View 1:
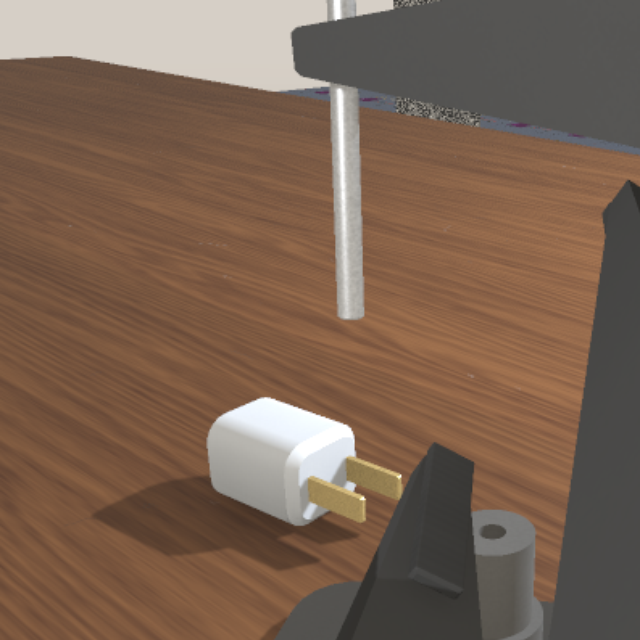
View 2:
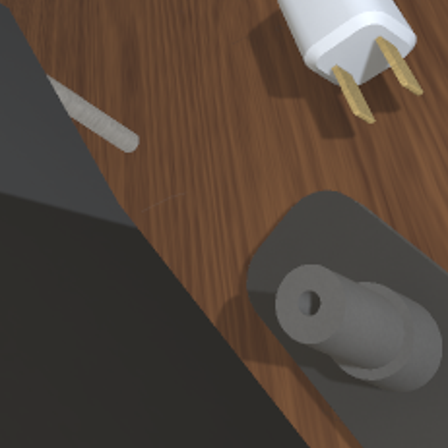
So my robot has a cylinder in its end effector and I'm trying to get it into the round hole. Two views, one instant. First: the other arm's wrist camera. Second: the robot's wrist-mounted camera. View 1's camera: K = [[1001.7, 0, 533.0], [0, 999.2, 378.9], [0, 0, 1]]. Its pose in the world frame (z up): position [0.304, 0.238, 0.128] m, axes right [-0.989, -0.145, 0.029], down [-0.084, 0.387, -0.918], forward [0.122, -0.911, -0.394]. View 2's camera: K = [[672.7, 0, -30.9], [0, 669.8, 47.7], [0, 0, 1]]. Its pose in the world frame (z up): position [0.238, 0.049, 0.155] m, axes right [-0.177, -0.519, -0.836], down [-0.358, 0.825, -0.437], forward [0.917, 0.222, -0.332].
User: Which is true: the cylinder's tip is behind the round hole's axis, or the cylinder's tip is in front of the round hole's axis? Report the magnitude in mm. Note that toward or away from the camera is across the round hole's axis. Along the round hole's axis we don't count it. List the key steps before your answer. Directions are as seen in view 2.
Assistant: View 2: tip at [132, 144], round hole at [309, 303]
View 1: tip at [351, 317], round hole at [492, 531]
Let g be the gap along the axis, d the offset away from view 2's camera, and s the offset downward in view 2
s ≈ -13.4 mm
In view 2 it looks 40.7 mm out along the axis: 0.63 g + 0.78 d + 0.05 s = 40.7
In view 1 it looks 36.7 mm out along the axis: 0.85 g - 0.07 d - 0.52 s = 36.7
Solving: g = 36.9 mm, d = 23.2 mm
=> Behind, 23.2 mm
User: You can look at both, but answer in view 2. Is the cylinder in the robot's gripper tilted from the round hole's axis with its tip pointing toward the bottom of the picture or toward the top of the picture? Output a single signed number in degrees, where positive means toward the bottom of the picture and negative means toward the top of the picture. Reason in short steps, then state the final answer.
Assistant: Tip at [132, 144]
20 mm back along its center line: [63, 99]
If it were straight, that would be at [59, 106]
The difference has a component of 8.9 px toward the top of the picture
At about 4.84 px/mm, that's 8.9 / 4.84 = 1.8 mm
Its tail end leans asin(1.8 / 20) = 5° that way, so its tip points toward the bottom of the picture
=> 5
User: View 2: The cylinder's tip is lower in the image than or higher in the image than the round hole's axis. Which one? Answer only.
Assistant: Higher
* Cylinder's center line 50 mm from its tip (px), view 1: [341, 12]
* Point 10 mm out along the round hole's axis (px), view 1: [493, 483]
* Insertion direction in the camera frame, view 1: [-0.03, 0.92, 0.39]
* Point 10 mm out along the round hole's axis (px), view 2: [274, 287]
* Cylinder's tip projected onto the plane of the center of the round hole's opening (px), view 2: [251, 205]
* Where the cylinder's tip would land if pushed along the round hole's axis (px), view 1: [359, 501]
